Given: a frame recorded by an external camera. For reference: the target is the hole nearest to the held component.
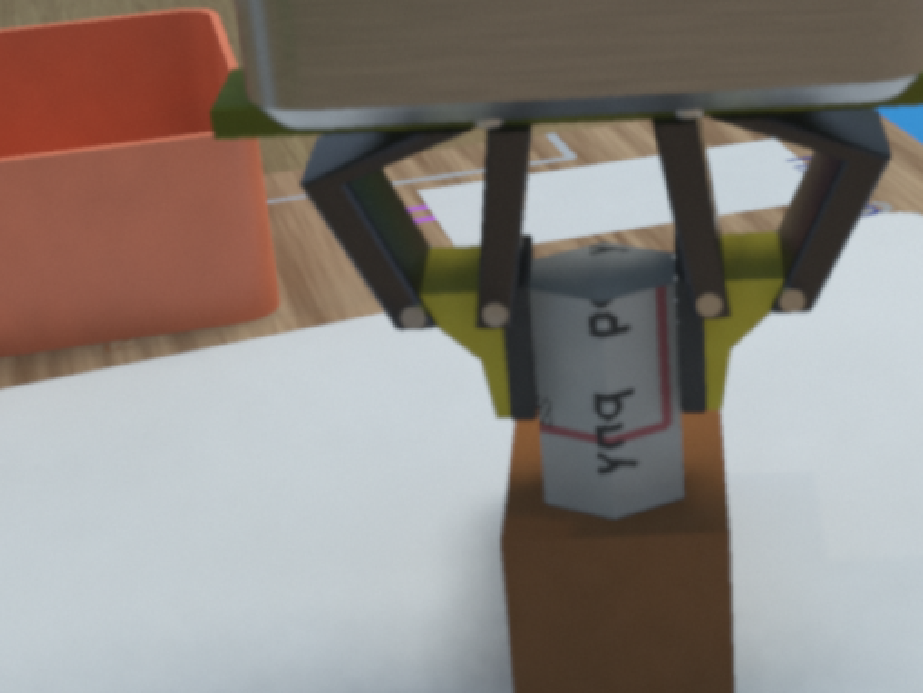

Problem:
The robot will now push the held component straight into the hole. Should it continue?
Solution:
Yes. It's lined up and straight, so slide it straight in.
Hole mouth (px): (615, 483)
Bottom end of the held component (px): (615, 482)
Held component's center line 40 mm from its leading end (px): (603, 292)
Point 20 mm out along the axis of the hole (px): (609, 390)
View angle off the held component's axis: 63°
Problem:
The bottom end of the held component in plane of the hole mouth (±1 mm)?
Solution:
Yes
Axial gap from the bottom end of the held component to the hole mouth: 0 mm
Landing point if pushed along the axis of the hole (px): (615, 482)
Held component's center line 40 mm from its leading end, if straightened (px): (604, 292)
